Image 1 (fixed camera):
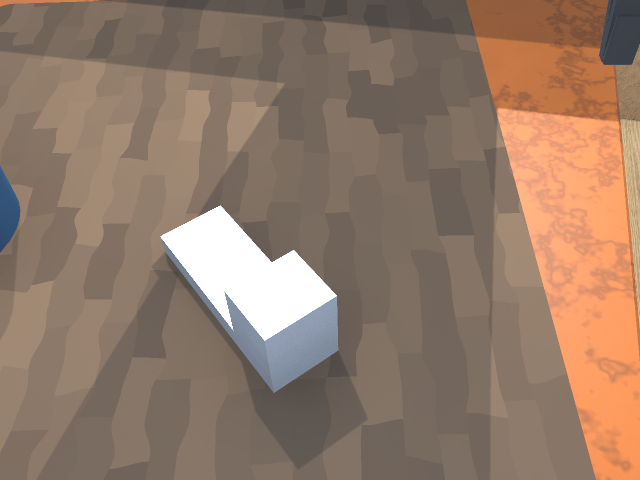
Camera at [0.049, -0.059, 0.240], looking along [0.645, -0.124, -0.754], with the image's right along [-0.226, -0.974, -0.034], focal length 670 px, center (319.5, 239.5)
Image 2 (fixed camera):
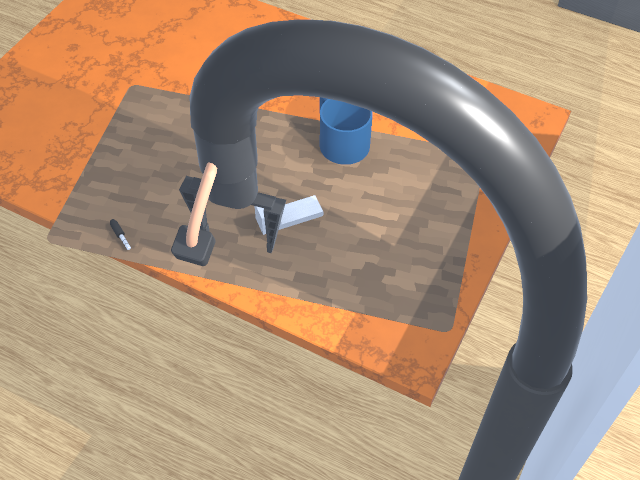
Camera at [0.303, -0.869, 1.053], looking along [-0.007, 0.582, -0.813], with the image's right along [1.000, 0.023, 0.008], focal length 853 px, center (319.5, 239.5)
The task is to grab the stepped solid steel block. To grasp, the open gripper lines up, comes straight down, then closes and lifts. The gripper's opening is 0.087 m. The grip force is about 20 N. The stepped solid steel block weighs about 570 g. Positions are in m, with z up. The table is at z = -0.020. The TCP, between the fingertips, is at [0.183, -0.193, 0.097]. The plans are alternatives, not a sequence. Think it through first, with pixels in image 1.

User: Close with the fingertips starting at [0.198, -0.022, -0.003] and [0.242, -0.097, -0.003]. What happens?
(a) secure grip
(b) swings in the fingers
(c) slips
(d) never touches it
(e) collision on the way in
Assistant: Open fingertips: [170, 382] and [321, 264]
Their height above the table: 0.017 m
Way in: clear.
The fingers overlap it by 0.025 m from their tips.
Width at the pads: 0.036 m
Once gripped, the pads press on it about 5° from head-on.
Weight: about 570 g
Center of mass: [260, 300], 0.006 m horizontally from the middle of where it's gripped
The pads can hold that.
Answer: a

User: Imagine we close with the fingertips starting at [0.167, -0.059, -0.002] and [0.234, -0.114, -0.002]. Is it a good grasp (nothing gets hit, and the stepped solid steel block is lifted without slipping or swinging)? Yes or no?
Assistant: Open fingertips: [272, 429] and [362, 269]
Their height above the table: 0.018 m
Way in: clear.
The fingers overlap it by 0.024 m from their tips.
They meet a corner or a slope.
That's too steep for friction to hold.
Answer: No

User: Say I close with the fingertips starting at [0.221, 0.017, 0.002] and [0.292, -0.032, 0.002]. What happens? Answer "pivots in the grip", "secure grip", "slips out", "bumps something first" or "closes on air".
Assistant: Open fingertips: [69, 349] and [172, 207]
Their height above the table: 0.022 m
Way in: clear.
Between the pads: nothing. They close 0.010 m short of it.
Answer: closes on air

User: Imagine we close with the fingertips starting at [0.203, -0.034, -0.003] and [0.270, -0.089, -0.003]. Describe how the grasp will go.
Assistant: Open fingertips: [197, 365] and [294, 224]
Their height above the table: 0.017 m
Way in: clear.
The fingers overlap it by 0.024 m from their tips.
They only catch its edge, so the first finger pushes it aside.
Answer: A finger catches its edge, and pushes it aside.

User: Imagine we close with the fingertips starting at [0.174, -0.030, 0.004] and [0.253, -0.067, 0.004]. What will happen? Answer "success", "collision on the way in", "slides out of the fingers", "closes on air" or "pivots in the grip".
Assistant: Open fingertips: [192, 422] and [253, 250]
Their height above the table: 0.024 m
Way in: clear.
The fingers overlap it by 0.018 m from their tips.
They meet a corner or a slope.
That's too steep for friction to hold.
Answer: slides out of the fingers
